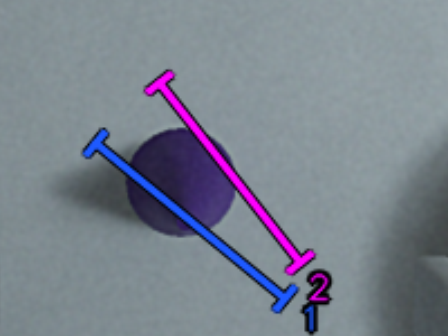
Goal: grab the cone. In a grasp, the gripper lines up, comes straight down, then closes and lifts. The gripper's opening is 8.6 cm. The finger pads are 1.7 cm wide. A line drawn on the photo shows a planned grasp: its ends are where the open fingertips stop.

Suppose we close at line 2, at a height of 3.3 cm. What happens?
The fingers miss it, and close on air.
